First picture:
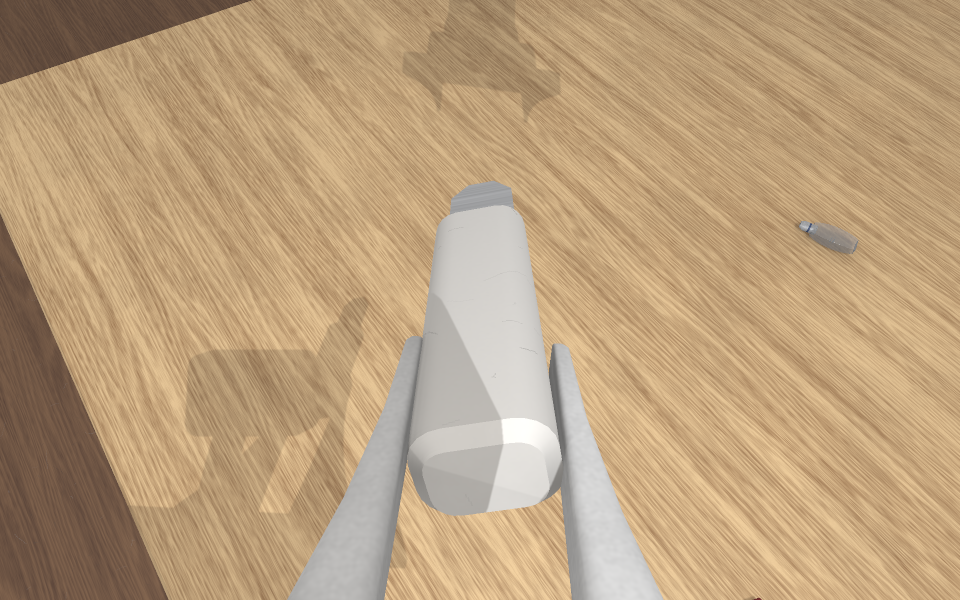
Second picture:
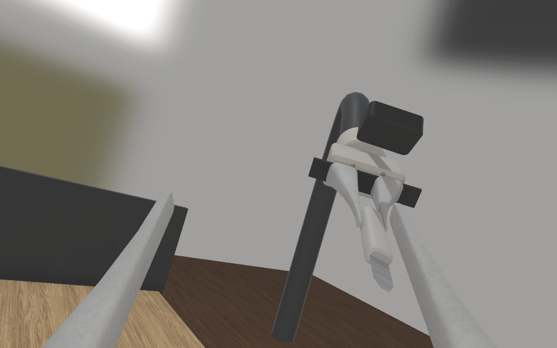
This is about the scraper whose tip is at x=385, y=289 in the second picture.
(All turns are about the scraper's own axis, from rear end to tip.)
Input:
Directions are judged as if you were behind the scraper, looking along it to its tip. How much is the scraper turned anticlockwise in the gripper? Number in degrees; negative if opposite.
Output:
13
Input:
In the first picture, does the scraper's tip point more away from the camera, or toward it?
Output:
Away
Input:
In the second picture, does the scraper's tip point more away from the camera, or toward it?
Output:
Toward
